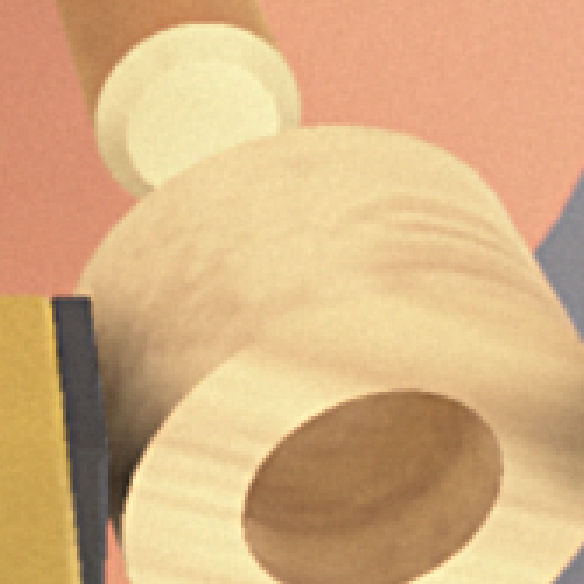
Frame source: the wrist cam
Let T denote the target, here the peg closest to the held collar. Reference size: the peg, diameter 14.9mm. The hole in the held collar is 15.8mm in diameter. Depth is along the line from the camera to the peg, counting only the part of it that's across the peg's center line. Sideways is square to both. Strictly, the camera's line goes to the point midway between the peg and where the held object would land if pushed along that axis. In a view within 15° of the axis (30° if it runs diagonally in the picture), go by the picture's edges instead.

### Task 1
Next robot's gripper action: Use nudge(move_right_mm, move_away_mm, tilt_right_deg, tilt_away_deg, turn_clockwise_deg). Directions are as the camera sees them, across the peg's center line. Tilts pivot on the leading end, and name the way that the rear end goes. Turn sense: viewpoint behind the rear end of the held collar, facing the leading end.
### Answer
nudge(-0.9, -0.4, -2, -11, 0)

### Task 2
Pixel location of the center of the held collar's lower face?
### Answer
[291, 321]

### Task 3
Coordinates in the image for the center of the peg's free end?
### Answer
[202, 130]

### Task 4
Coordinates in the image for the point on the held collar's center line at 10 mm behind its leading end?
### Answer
[338, 422]

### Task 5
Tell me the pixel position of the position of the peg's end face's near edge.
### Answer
[177, 66]

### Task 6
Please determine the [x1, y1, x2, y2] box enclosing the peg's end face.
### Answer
[127, 60, 277, 199]

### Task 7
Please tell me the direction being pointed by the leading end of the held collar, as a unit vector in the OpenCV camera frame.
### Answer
[-0.19, -0.58, 0.79]

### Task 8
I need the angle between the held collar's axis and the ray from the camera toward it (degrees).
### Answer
41

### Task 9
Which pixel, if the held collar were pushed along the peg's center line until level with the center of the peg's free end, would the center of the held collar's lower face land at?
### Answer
[216, 130]

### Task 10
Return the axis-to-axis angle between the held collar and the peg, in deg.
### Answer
11
